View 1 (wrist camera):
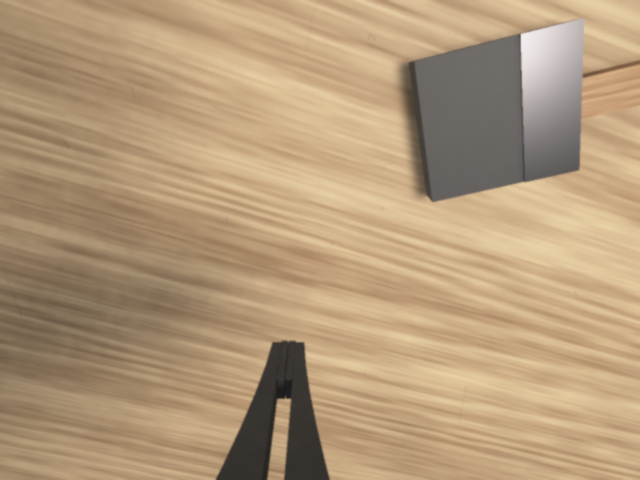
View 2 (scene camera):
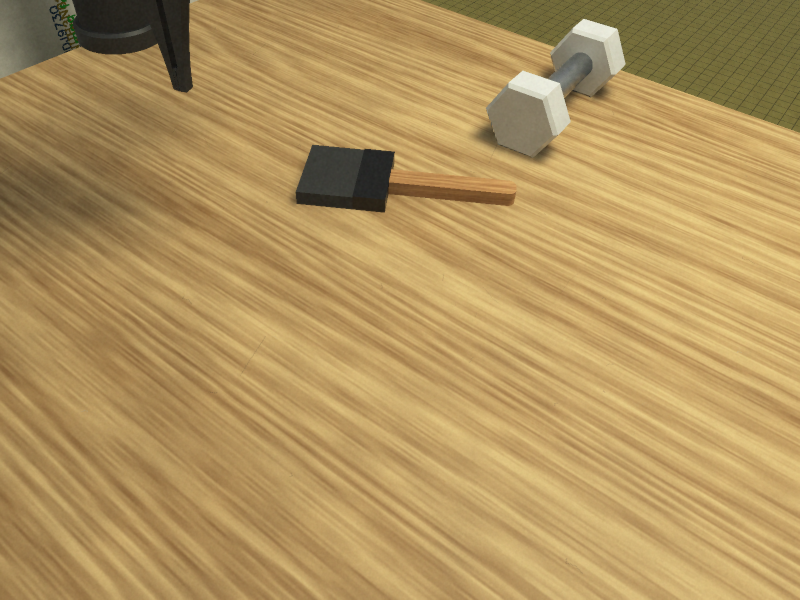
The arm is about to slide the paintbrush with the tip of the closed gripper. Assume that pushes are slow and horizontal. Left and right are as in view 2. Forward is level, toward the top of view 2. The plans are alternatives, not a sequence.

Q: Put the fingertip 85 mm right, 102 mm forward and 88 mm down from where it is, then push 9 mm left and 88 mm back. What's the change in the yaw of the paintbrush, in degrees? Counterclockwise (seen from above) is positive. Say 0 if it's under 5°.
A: 29

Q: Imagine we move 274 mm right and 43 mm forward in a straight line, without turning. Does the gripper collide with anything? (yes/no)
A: no

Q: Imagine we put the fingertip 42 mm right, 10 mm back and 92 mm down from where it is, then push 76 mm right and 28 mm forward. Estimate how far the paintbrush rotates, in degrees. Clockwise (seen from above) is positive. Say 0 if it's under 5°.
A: 0

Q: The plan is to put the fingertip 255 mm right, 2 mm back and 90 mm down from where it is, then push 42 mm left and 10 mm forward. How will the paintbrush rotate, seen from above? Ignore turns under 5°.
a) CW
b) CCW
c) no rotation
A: c

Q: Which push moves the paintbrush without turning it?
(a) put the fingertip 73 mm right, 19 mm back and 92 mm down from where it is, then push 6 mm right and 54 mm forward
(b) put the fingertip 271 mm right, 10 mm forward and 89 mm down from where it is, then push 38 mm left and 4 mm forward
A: (b)

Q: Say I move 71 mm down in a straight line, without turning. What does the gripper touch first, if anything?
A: Nothing

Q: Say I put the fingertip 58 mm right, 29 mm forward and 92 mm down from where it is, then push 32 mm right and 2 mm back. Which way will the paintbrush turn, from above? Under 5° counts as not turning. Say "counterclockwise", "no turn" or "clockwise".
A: no turn

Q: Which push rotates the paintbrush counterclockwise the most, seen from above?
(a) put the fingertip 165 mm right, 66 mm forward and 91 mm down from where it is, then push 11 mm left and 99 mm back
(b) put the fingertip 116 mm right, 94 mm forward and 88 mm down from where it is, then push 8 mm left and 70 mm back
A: (b)
